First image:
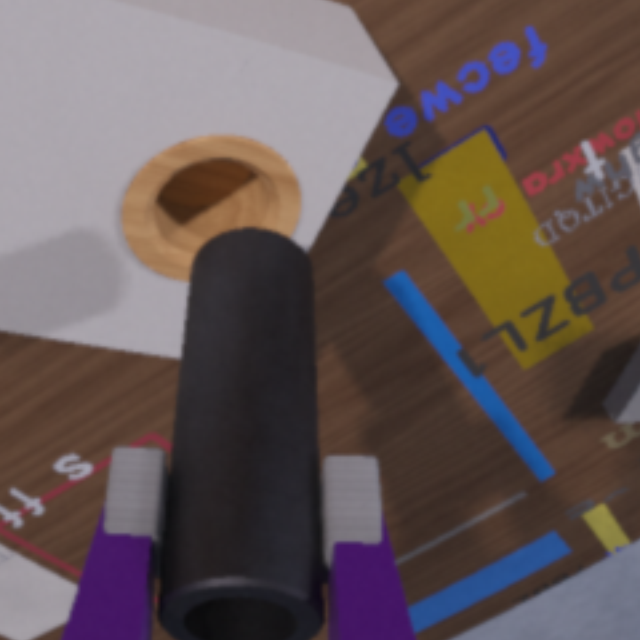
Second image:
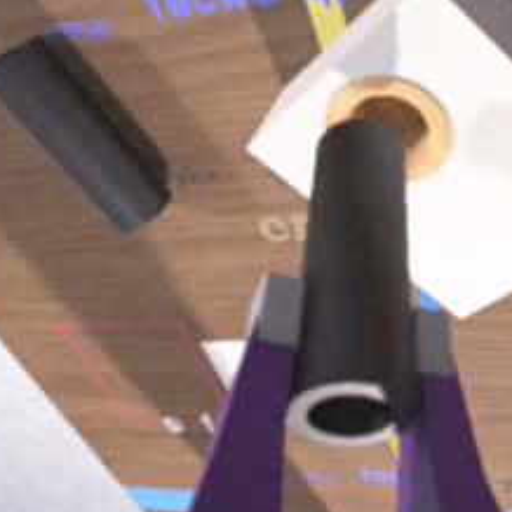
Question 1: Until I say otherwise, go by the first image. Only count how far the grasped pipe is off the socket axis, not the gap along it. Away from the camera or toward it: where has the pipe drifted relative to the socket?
Away from it
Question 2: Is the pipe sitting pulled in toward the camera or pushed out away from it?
Pushed out away from the camera, 3.7 mm.
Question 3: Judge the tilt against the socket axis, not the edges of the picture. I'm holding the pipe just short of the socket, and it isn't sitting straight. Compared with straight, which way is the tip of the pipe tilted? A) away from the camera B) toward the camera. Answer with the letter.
A
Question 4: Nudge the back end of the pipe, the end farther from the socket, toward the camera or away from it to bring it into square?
Away from it
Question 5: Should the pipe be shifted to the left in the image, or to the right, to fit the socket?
It should be shifted to the left.
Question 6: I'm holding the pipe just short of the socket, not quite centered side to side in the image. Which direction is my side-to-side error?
Rightward.
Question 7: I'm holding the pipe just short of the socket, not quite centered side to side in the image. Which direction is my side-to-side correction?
Leftward.
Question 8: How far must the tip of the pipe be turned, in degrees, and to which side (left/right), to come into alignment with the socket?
12 degrees, left
